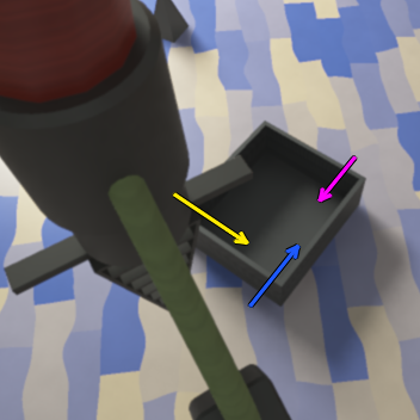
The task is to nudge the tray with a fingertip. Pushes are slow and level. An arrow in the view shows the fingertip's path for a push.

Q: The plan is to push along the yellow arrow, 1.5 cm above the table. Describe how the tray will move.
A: It slides, and turns counterclockwise by about 30° (seen from above).
